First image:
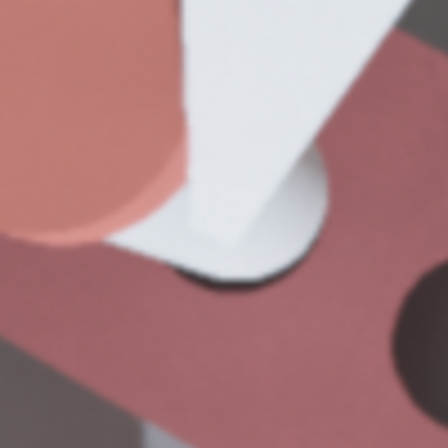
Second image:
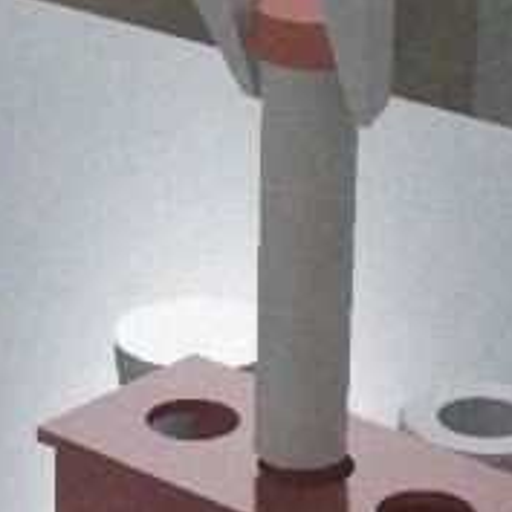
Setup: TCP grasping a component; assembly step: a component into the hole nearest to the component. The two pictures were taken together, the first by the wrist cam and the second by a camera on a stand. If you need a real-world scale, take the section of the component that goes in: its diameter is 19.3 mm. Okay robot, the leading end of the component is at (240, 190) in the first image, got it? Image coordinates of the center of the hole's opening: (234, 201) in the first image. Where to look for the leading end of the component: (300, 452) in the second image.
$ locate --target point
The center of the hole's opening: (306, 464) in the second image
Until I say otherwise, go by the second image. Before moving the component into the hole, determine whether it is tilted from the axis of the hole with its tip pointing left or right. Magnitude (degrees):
0°
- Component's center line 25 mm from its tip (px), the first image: (203, 168)
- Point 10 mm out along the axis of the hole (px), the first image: (219, 193)
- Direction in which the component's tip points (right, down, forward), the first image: [0.17, 0.11, 0.98]
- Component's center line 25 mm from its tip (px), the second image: (303, 342)
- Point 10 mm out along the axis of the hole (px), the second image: (307, 421)
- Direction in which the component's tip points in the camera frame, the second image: [0.00, 0.92, 0.39]
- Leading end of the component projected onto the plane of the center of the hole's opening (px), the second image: (299, 466)
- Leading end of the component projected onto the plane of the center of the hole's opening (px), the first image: (244, 193)

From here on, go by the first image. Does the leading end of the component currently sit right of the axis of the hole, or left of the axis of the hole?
Right

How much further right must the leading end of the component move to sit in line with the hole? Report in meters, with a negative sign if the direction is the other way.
-0.0012

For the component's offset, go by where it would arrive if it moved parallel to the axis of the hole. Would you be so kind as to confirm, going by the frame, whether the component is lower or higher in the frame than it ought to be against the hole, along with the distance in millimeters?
Higher, 0.9 mm

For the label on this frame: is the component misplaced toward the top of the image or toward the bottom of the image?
Top
